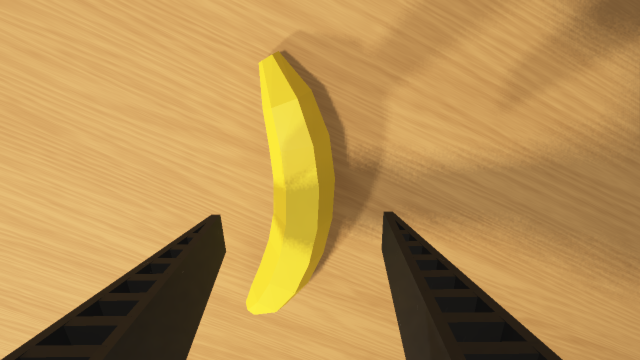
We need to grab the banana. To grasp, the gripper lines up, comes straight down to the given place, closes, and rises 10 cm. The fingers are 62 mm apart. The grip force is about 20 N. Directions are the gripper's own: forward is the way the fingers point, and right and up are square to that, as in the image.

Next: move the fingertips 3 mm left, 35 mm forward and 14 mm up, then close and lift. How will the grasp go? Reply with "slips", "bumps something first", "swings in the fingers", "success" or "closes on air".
success

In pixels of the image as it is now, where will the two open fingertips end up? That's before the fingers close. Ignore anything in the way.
[234, 167] and [366, 164]

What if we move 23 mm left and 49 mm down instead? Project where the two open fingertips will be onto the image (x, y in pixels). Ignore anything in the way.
[188, 328] and [326, 327]

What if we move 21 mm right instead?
[277, 232] and [437, 230]
